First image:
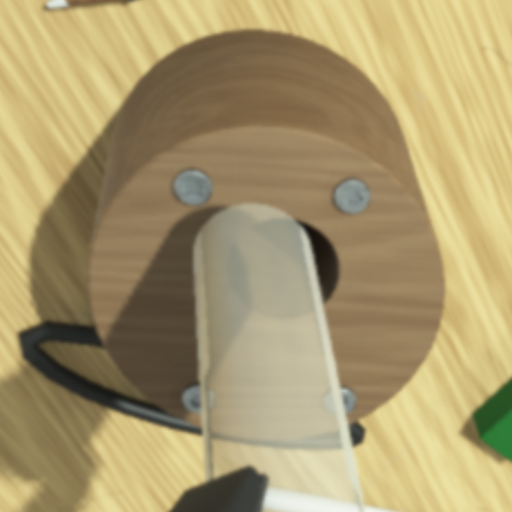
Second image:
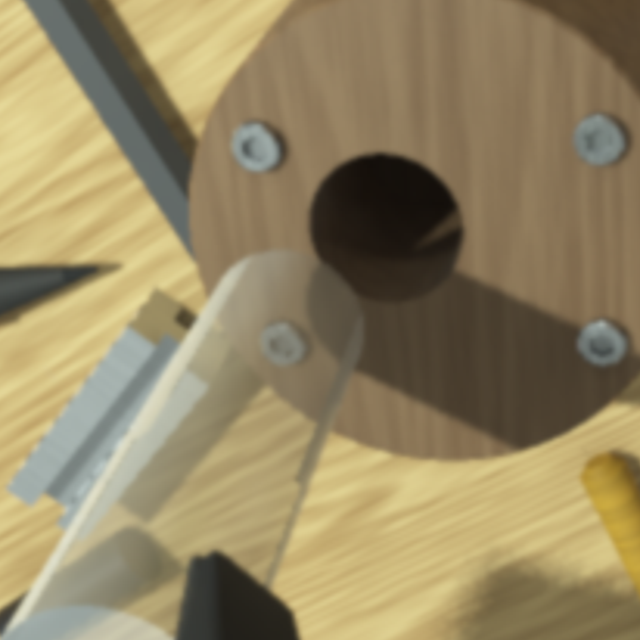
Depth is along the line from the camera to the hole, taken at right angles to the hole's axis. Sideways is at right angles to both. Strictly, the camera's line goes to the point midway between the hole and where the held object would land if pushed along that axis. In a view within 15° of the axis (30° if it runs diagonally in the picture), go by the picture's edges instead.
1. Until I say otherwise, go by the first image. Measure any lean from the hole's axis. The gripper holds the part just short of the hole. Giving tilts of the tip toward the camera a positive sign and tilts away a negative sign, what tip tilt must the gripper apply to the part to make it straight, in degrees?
-2°
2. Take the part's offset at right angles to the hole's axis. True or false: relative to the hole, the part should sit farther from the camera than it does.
True
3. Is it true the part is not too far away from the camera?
Yes
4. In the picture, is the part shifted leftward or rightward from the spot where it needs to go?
It's shifted leftward.
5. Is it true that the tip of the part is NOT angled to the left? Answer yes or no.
no
